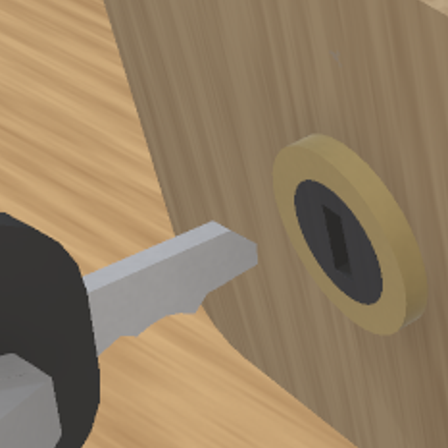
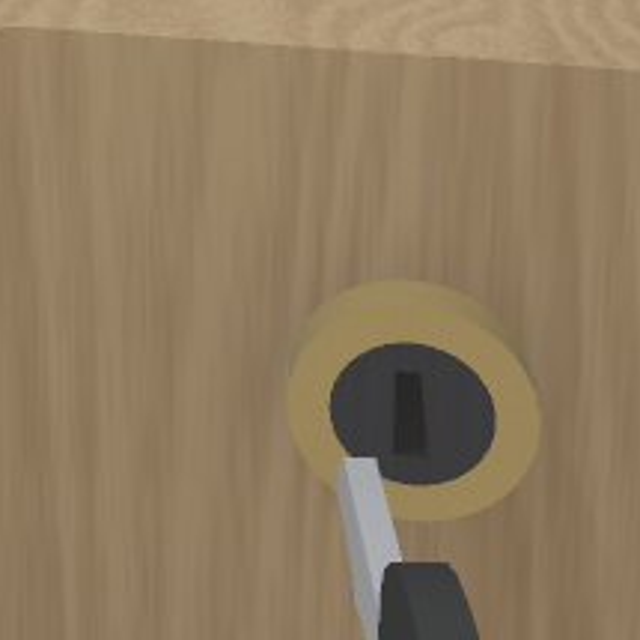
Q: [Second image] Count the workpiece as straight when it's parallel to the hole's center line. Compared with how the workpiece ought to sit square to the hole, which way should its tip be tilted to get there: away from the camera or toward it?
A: Toward it

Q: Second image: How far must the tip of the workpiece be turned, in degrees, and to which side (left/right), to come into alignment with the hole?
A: 9 degrees, right

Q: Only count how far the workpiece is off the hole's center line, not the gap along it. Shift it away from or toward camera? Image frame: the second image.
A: Away

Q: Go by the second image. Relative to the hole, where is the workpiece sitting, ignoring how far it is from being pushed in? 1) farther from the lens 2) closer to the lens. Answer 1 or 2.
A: 2

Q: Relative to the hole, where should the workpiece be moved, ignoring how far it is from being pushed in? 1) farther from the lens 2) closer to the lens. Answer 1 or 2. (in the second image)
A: 1

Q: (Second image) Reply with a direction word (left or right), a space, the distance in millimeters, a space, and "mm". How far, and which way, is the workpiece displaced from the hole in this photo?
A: left 5.0 mm
